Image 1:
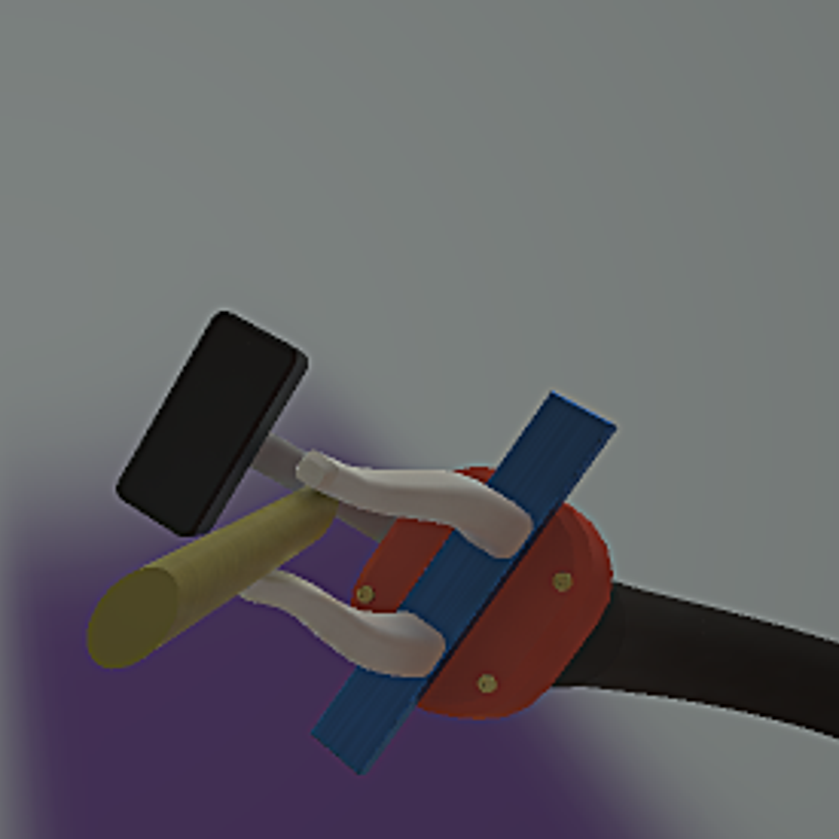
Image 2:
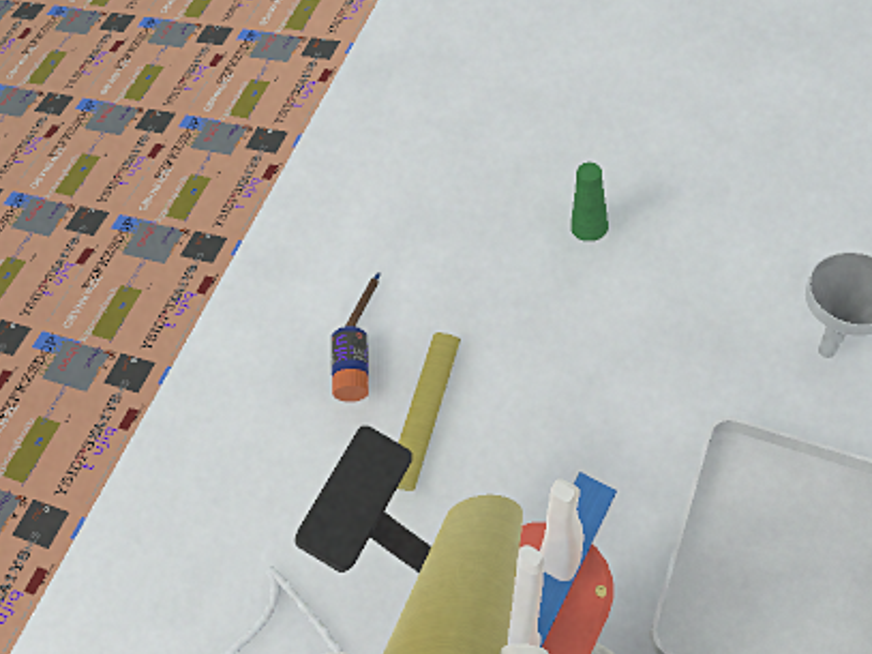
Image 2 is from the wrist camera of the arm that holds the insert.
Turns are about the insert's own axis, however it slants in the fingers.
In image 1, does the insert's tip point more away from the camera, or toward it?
toward
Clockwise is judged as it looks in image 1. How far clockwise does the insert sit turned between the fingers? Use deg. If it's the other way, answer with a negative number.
9
